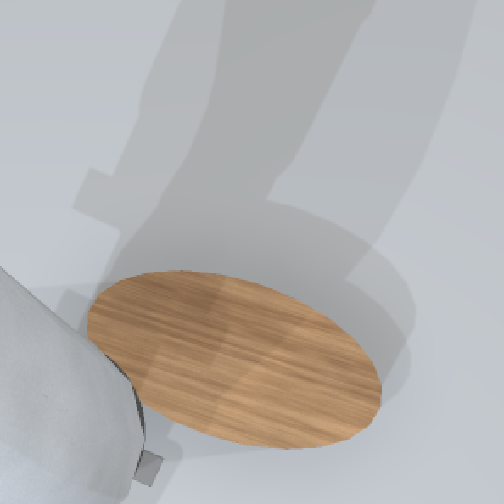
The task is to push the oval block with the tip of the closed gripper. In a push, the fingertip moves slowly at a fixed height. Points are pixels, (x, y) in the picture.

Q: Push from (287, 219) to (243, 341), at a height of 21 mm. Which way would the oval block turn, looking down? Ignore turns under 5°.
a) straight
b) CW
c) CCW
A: a
